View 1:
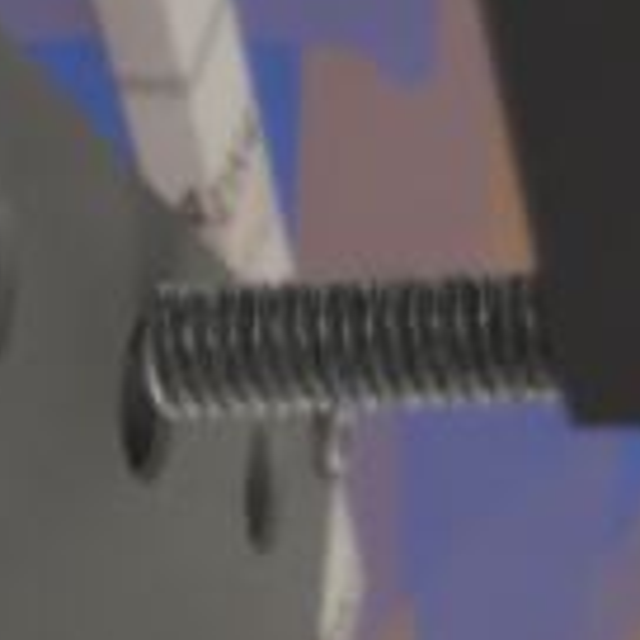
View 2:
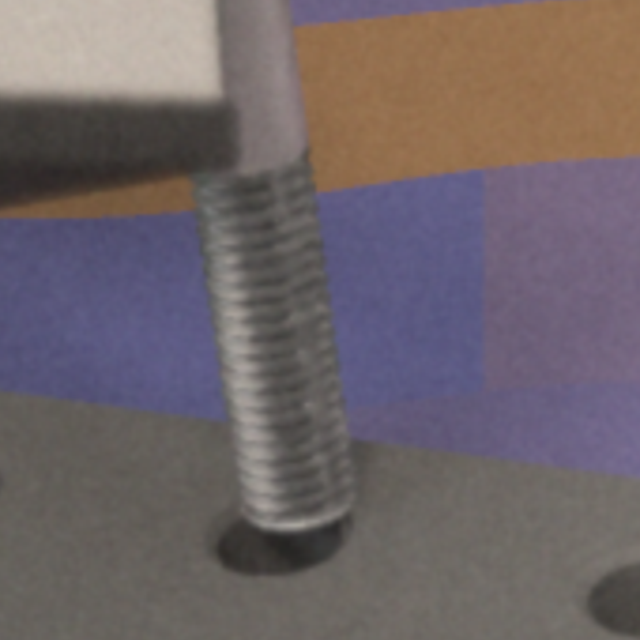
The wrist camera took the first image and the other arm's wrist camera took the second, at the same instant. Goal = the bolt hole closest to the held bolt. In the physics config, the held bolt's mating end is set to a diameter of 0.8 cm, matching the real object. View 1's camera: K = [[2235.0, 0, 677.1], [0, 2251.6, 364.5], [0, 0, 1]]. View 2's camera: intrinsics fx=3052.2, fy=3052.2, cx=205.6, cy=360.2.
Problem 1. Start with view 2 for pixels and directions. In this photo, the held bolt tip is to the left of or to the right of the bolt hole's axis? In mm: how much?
Right, 1.6 mm

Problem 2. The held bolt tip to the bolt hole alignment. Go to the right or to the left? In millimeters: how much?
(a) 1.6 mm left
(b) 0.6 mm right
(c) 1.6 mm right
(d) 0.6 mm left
a

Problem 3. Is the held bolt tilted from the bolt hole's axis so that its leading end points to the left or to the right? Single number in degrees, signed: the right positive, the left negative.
0

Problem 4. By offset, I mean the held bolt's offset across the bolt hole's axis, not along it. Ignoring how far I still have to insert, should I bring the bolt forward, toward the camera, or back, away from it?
I should bring it forward.

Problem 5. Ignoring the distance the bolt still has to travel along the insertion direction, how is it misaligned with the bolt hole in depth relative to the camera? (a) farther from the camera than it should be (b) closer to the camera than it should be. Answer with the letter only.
a

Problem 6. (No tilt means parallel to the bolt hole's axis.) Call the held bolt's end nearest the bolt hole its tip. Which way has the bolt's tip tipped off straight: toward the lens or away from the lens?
Toward the lens, by 4°.

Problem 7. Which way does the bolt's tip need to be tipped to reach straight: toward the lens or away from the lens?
Away from the lens, by 4°.

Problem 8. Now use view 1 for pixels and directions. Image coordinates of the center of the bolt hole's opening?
(149, 398)

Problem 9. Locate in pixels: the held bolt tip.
(163, 351)

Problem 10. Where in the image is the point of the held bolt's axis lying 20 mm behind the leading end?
(506, 335)

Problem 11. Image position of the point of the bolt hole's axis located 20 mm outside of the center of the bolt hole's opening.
(496, 409)

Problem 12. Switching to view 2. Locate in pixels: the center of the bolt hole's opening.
(278, 532)

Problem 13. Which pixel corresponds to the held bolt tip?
(299, 503)

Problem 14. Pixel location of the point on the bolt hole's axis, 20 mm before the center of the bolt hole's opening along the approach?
(238, 269)

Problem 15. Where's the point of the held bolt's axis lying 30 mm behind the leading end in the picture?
(237, 84)

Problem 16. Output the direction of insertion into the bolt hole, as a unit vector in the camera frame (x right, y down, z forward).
[0.14, 0.85, 0.51]

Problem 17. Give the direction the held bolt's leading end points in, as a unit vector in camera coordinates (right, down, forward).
[0.14, 0.88, 0.45]

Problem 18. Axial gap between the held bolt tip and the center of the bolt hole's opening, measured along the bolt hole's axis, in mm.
0.4 mm

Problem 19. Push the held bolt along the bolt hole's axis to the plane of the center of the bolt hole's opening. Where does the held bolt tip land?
(299, 508)

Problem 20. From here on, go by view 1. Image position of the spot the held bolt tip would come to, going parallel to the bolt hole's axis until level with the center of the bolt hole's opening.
(156, 351)

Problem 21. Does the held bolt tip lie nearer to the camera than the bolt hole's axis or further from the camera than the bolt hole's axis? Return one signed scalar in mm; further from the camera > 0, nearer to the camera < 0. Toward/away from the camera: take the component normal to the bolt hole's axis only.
0.9
